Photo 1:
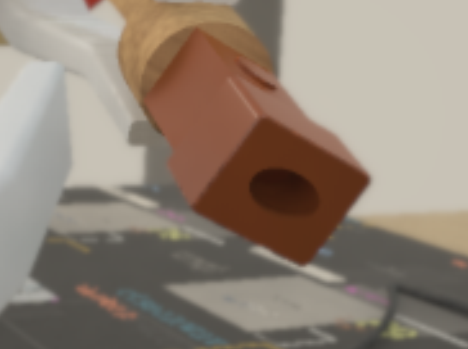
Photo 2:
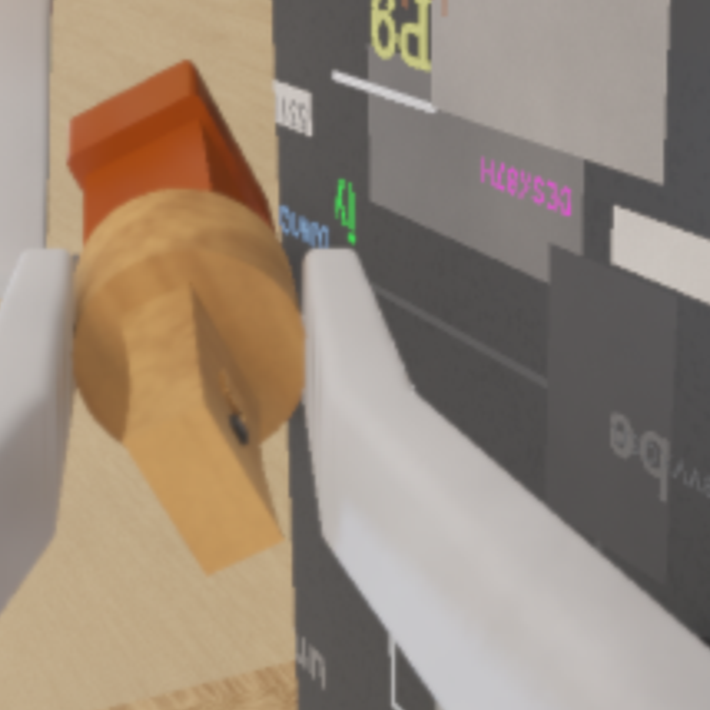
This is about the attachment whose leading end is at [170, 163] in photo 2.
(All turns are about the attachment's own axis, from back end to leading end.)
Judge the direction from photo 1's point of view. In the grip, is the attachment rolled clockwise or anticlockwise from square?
clockwise

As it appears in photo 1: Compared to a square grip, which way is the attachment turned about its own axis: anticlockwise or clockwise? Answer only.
clockwise

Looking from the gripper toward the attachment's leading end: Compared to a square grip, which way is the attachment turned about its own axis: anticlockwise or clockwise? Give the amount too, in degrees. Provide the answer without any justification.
anticlockwise, 27°

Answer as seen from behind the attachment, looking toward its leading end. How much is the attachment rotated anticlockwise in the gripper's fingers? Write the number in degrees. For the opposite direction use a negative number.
27
